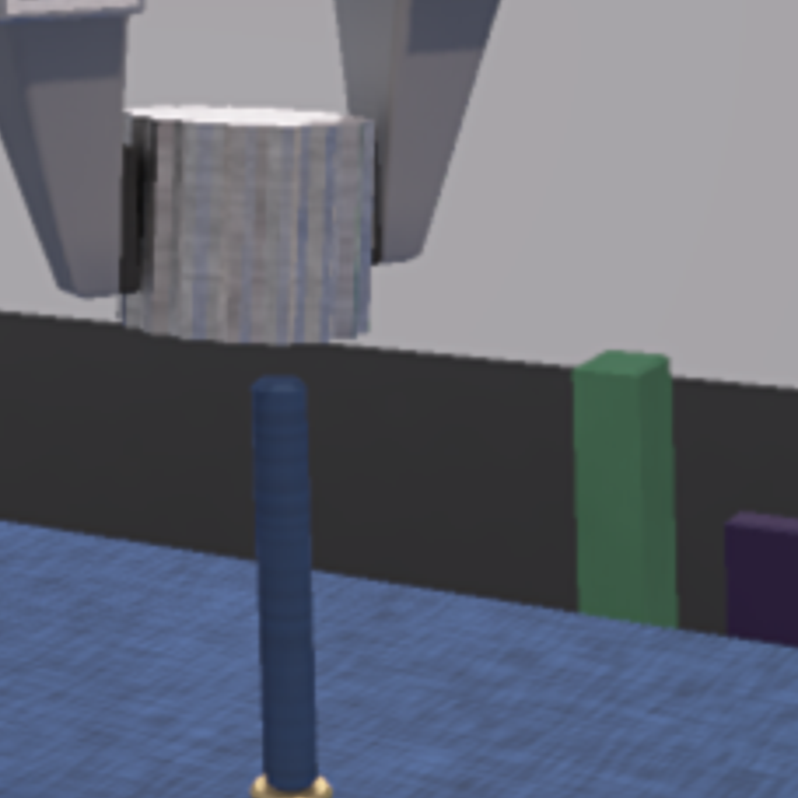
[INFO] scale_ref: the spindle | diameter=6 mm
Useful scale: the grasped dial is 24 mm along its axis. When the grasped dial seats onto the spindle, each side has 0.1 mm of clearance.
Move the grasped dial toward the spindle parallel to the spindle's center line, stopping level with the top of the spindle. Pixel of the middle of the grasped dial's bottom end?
[243, 368]

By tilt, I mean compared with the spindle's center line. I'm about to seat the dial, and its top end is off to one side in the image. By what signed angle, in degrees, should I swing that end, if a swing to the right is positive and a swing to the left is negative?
-4°

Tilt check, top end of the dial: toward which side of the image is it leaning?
Right

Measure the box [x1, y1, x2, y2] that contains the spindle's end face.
[257, 375, 298, 384]

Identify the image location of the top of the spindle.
[278, 379]

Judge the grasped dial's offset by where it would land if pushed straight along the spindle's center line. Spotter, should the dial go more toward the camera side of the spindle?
Yes

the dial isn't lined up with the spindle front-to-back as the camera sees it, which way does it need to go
forward, toward the camera

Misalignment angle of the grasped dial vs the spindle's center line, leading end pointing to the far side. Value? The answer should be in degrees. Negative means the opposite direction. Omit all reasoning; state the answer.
-3

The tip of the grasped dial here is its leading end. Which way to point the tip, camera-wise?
Away from the camera.

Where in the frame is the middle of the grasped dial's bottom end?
[241, 323]

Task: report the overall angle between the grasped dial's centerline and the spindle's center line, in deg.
4°
